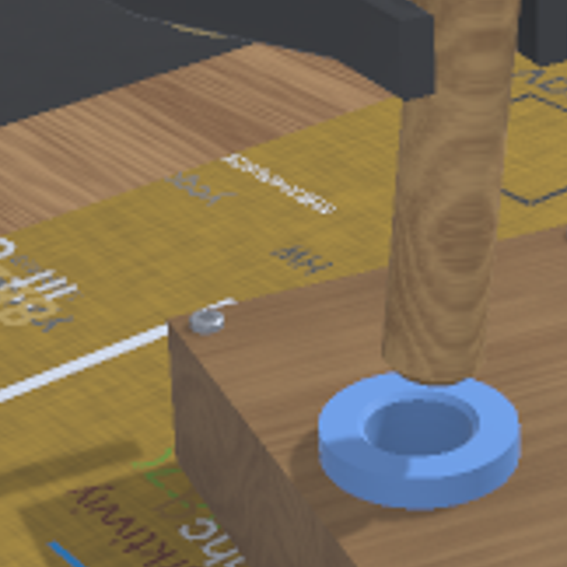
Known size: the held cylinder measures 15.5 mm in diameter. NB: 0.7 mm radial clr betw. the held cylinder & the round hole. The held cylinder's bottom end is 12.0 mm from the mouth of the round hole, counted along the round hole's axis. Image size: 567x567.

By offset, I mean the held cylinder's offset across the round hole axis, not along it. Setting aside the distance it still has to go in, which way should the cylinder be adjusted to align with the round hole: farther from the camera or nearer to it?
Farther

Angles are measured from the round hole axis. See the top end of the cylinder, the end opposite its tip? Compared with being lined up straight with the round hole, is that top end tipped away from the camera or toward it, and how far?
Away from the camera, 3 degrees.

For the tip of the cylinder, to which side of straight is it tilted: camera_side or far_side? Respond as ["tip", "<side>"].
["tip", "camera_side"]

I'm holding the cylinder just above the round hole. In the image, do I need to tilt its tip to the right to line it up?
Yes

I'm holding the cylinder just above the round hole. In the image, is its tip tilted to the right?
No
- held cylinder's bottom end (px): (431, 368)
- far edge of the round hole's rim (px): (418, 393)
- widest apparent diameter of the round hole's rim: 109 px
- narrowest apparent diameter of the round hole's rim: 58 px
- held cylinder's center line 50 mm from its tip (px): (460, 56)
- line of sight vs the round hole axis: 58 deg
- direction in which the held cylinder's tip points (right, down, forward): [-0.06, 0.94, 0.33]
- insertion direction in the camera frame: [0.04, 0.93, 0.38]
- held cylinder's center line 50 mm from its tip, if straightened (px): (427, 62)
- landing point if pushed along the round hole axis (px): (432, 437)
